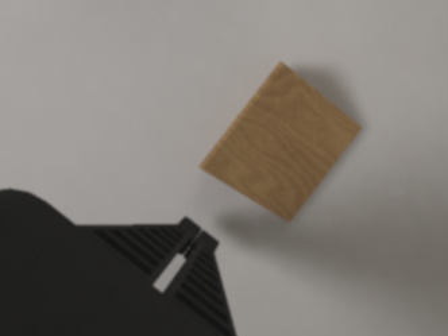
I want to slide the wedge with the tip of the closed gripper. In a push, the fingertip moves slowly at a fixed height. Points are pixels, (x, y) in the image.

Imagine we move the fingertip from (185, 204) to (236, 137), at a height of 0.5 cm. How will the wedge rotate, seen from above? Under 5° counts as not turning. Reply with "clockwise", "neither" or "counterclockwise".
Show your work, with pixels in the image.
In the image, it goes mostly up.
The center of mass is at (274, 136).
The push's line passes left of the center of mass.
Pushing up, left of the center of mass, turns it clockwise.
Answer: clockwise
